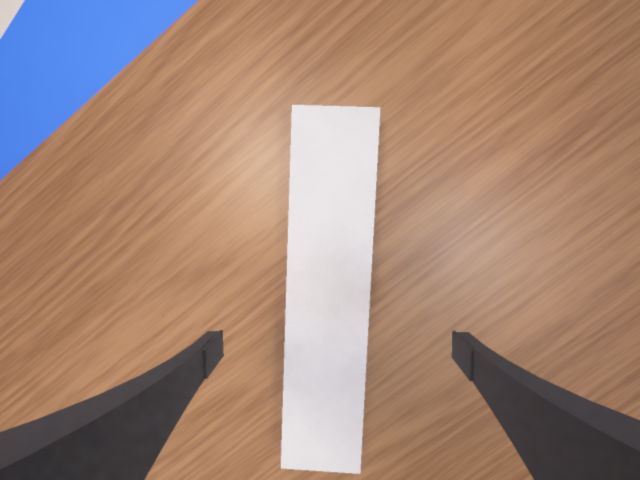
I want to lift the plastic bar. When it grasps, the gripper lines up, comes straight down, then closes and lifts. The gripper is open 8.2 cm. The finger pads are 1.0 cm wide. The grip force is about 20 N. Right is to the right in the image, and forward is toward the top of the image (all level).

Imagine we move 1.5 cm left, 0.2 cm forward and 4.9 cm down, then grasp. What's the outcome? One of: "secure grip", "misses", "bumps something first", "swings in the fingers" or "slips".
secure grip

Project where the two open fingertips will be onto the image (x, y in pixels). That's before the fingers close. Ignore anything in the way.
(224, 301) and (387, 301)

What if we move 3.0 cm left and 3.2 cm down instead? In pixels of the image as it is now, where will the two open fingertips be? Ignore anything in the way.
(180, 314) and (359, 315)

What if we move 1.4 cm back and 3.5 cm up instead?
(183, 443) and (495, 448)

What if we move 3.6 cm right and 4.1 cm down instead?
(324, 310) and (500, 310)

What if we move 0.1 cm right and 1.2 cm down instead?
(235, 331) and (444, 331)

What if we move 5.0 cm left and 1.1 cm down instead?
(109, 329) and (312, 330)

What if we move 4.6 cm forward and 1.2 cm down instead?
(229, 215) and (444, 213)

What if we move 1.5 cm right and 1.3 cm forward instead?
(264, 309) and (497, 310)
